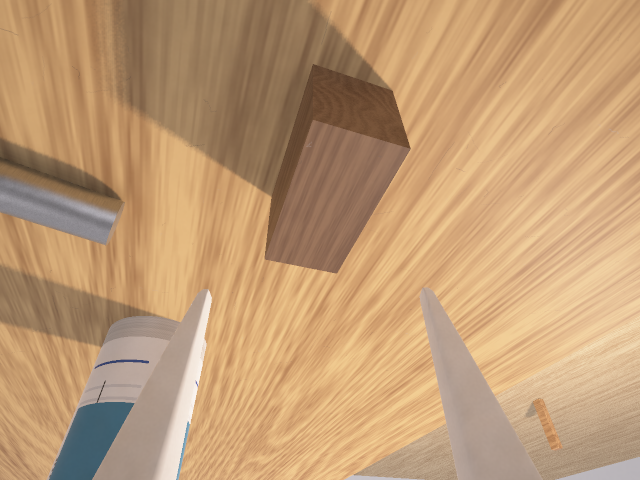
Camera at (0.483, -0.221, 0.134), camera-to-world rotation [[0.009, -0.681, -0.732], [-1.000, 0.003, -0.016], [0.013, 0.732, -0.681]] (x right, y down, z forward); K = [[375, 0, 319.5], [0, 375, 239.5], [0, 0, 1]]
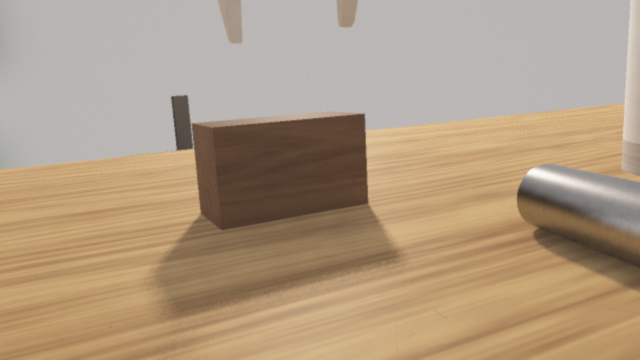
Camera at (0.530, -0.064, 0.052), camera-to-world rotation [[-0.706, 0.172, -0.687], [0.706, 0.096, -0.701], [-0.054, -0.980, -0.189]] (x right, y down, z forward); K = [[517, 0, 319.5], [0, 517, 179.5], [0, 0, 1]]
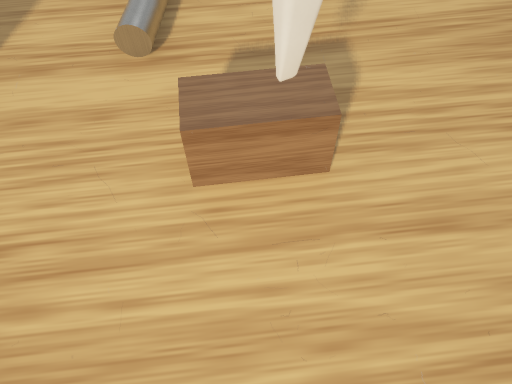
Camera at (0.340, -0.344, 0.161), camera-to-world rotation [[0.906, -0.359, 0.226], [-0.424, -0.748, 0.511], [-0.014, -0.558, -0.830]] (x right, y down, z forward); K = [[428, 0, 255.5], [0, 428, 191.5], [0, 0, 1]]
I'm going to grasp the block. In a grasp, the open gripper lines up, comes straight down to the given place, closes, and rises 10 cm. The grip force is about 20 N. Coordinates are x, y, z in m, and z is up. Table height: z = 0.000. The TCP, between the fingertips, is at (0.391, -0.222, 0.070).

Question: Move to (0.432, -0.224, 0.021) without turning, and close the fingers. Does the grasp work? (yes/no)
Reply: no
